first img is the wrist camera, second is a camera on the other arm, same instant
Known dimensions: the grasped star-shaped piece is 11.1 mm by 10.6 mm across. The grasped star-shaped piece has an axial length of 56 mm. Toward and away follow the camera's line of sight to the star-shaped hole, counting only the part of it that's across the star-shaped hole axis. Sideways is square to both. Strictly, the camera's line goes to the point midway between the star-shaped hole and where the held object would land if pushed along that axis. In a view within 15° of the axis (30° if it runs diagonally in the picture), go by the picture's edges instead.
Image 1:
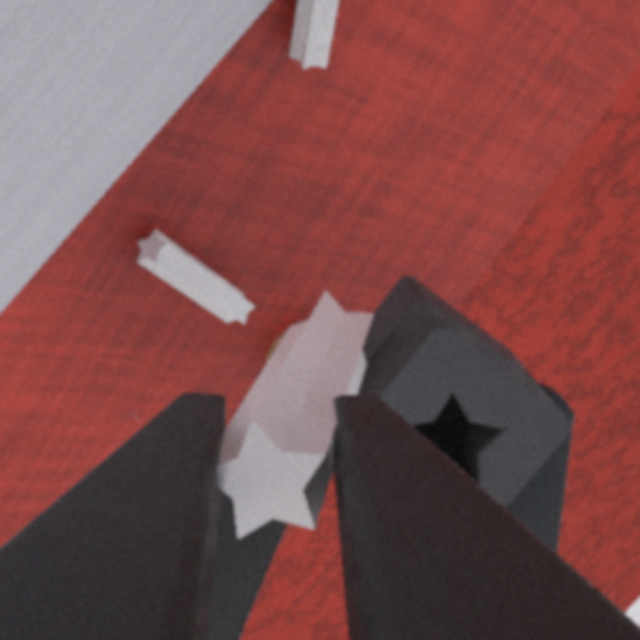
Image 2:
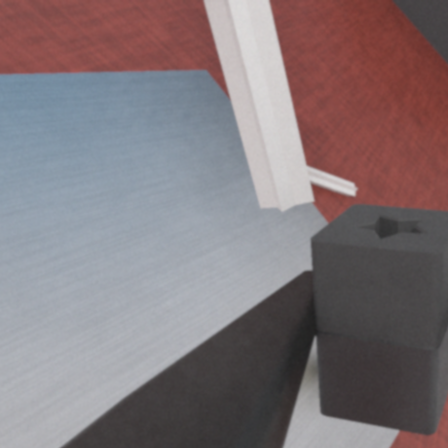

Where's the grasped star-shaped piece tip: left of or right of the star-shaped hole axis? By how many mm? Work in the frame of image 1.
9 mm left
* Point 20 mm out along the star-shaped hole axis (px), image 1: (476, 499)
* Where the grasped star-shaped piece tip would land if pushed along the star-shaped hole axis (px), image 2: (289, 211)

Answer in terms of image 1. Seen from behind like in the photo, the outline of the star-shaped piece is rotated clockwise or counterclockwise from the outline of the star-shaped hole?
counterclockwise

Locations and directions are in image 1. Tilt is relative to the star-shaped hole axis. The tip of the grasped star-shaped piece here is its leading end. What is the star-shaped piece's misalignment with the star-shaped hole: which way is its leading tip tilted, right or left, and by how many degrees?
Right, 9 degrees
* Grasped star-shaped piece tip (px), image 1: (334, 333)
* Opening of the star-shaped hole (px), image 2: (392, 225)
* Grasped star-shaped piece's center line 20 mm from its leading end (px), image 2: (264, 101)

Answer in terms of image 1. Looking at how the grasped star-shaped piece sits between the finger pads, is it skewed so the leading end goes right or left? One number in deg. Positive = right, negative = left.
8

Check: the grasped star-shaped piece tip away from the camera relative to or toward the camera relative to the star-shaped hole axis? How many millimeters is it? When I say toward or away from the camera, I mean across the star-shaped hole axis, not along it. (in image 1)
21 mm toward

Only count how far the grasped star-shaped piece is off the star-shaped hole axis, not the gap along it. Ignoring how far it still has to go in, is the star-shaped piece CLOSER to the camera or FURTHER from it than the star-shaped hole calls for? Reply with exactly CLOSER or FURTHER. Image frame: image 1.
CLOSER
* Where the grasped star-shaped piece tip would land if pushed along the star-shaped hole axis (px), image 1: (333, 330)
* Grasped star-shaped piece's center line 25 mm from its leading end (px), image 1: (310, 385)
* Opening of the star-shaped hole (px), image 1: (450, 444)
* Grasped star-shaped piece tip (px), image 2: (289, 201)

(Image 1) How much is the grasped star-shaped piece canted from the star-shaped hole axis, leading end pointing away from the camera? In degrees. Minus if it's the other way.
4

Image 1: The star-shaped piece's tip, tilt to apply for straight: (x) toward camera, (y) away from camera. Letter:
x

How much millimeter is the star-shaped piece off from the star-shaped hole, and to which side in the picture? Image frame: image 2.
20 mm to the left
